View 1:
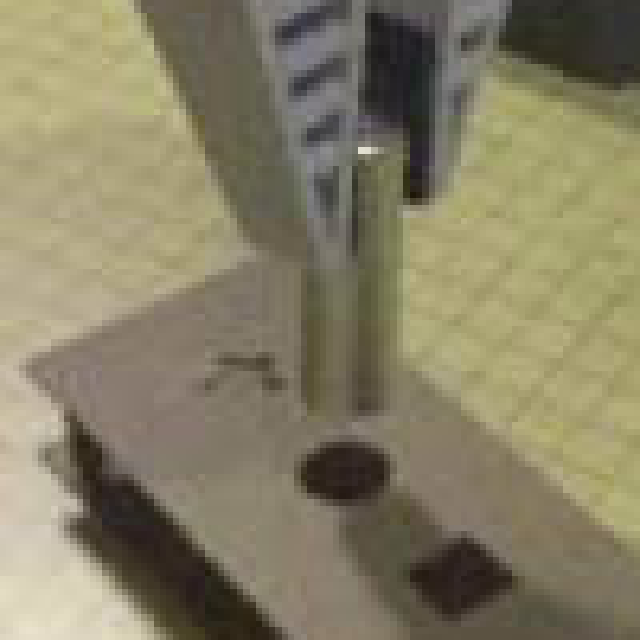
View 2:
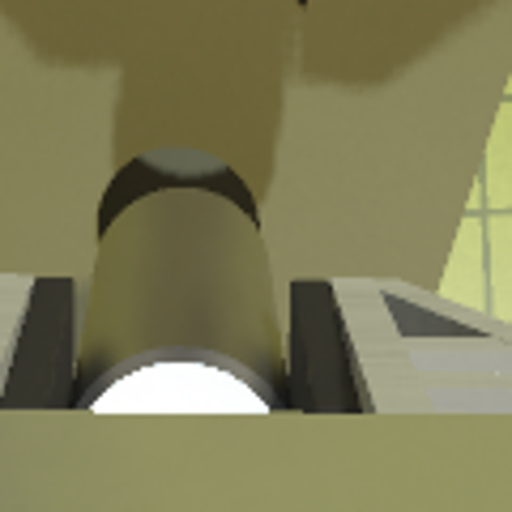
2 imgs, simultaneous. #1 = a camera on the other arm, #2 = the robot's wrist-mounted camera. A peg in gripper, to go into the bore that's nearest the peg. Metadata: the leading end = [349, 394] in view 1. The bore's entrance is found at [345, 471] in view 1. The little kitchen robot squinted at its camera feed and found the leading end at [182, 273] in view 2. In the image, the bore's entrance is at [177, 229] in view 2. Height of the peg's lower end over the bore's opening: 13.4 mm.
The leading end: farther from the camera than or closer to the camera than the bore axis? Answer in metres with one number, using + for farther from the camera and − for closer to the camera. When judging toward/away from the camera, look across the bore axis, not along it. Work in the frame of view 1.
0.0013
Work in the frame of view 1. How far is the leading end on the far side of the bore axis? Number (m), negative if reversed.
0.0013
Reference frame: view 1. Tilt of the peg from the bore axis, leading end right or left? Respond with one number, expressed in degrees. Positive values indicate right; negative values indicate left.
-3
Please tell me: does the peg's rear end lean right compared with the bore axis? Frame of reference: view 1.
yes
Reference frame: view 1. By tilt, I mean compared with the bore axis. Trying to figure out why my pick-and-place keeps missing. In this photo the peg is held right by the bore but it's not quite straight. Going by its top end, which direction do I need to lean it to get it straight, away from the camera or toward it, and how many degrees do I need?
Toward the camera, 4°
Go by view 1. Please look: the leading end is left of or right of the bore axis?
right
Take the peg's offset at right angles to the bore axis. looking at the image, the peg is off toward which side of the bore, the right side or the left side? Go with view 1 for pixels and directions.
the right side
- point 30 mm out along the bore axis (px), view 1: [335, 307]
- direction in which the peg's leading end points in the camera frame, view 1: [-0.05, 0.83, 0.55]
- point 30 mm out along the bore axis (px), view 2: [131, 332]
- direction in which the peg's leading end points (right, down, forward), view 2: [-0.02, 0.00, 1.00]
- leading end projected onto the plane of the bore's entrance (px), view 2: [198, 231]
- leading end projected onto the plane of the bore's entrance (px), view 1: [353, 465]
